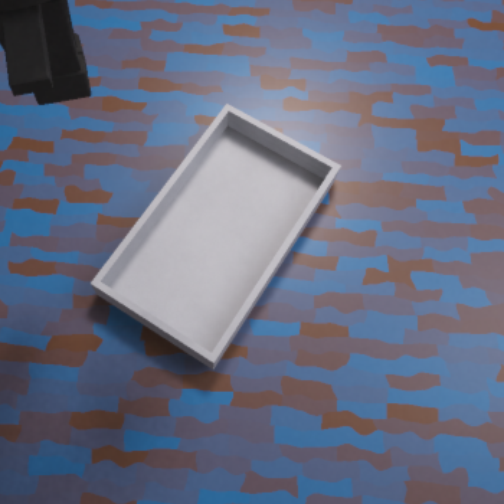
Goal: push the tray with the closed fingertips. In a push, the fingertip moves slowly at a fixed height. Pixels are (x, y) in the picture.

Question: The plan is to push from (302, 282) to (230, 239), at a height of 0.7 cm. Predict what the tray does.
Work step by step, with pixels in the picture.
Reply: In the picture, it goes mostly left.
The center of mass is at (220, 231).
The push's line passes through the center of mass.
Pushing left, through the center of mass, slides it with almost no turn.
Answer: It slides along with almost no turn.
